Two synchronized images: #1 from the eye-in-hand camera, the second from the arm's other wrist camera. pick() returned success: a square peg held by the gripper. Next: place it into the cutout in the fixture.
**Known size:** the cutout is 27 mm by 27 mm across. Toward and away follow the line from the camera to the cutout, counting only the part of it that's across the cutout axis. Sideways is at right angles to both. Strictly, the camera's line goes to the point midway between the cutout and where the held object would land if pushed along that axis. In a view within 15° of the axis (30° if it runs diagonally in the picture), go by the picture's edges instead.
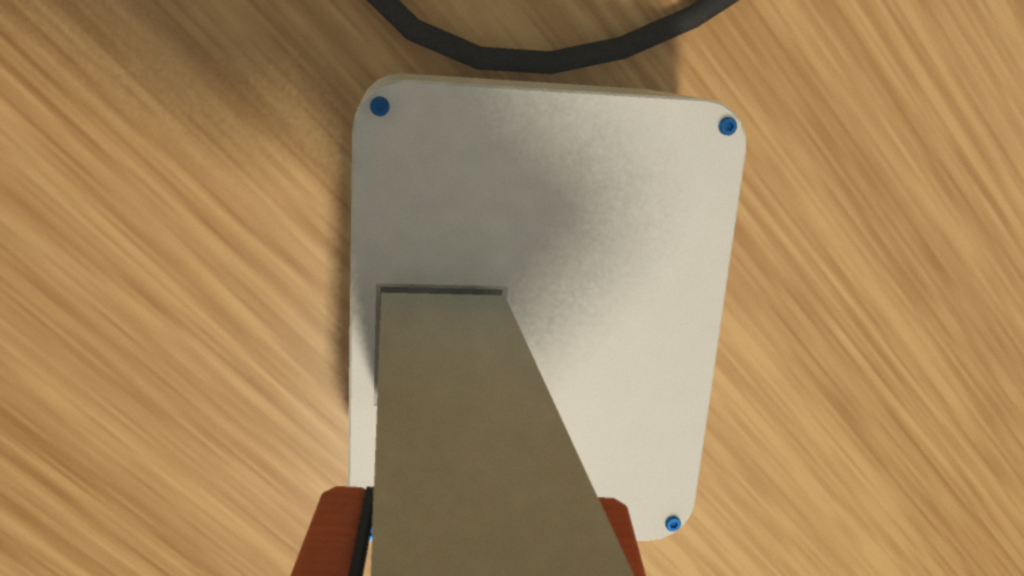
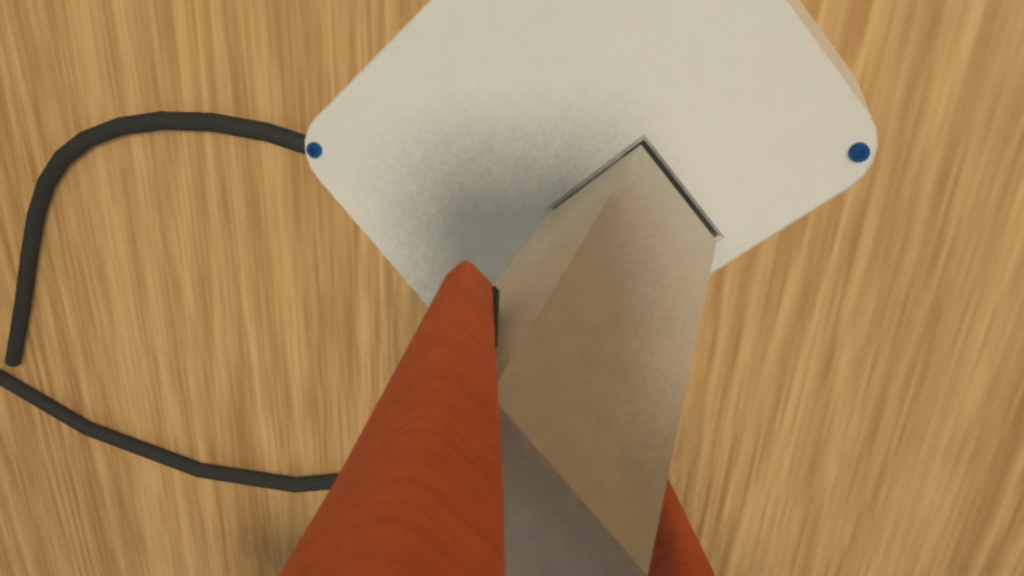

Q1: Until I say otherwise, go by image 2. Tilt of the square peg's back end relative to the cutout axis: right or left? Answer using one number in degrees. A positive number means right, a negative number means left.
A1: 0
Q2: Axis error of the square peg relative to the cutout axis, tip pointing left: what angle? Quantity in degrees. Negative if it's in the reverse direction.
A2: 0
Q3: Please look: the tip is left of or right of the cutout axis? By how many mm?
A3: 0 mm
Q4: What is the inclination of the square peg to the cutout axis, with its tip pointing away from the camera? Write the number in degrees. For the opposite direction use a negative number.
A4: 0
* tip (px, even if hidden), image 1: (441, 351)
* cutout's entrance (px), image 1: (440, 346)
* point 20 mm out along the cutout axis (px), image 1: (446, 381)
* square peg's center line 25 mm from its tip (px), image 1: (448, 397)
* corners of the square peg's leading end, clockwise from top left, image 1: (383, 294), (502, 297), (494, 404), (381, 404)
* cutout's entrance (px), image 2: (632, 222)
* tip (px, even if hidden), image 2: (630, 226)
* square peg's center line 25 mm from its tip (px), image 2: (609, 270)
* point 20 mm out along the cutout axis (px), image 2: (616, 255)
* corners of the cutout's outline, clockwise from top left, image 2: (550, 209), (643, 140), (718, 236), (622, 298)
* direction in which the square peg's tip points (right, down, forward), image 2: [0.29, -0.41, 0.86]
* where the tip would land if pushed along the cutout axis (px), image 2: (632, 222)
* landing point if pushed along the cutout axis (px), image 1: (440, 347)
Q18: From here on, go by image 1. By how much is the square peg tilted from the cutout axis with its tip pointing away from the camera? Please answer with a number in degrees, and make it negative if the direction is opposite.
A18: 0
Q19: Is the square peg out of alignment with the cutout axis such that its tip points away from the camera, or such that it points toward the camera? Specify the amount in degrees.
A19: 0°
